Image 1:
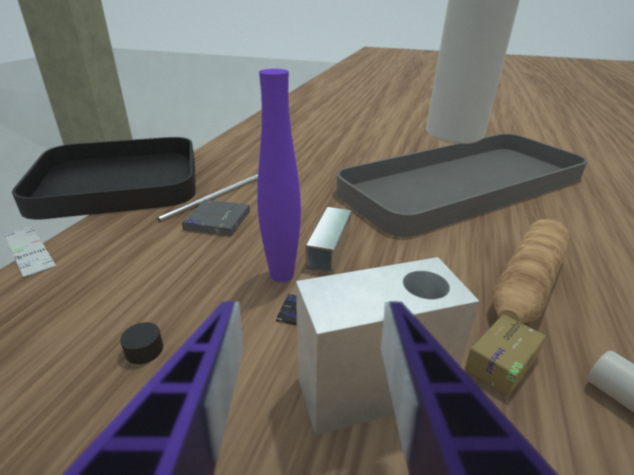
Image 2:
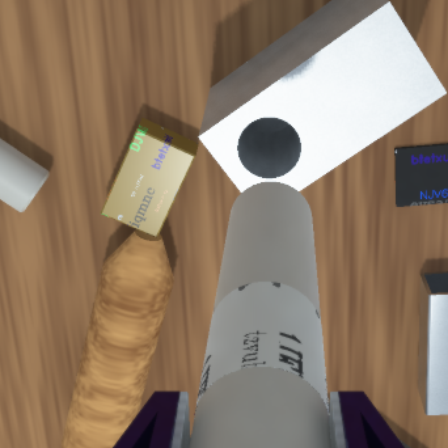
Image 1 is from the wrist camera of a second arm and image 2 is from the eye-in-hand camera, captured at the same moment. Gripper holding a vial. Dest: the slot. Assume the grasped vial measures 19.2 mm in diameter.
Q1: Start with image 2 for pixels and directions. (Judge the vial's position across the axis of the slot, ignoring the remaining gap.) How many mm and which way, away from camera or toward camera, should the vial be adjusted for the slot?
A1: 4.2 mm away from the camera.
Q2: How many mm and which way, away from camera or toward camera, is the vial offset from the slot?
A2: 4.2 mm toward the camera.
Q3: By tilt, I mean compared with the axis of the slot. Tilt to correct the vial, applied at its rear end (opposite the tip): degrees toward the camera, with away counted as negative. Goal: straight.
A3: -2°
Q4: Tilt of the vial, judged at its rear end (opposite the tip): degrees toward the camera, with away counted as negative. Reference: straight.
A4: 2°
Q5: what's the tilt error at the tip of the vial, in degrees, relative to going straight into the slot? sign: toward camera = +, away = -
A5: -2°
